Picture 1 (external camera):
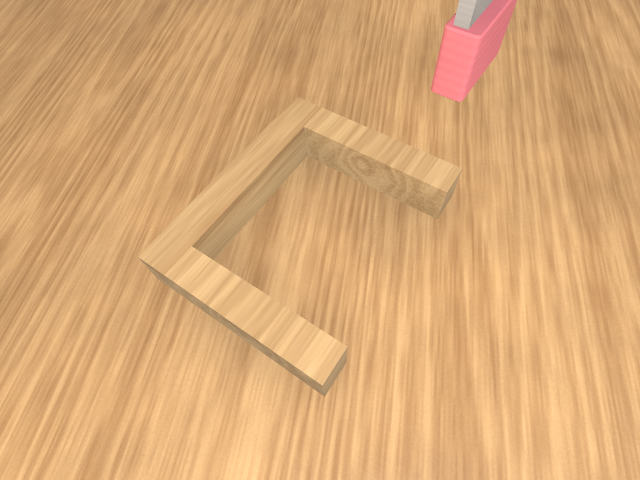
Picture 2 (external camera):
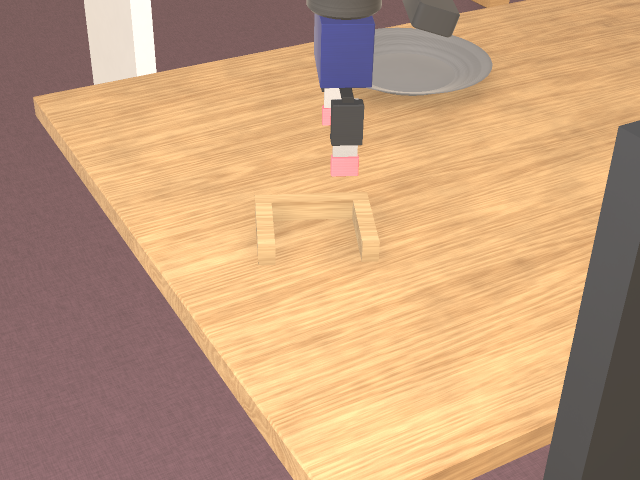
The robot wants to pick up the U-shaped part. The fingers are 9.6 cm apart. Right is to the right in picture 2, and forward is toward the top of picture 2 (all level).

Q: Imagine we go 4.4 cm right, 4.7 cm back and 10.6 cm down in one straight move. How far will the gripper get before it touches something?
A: About 9.1 cm
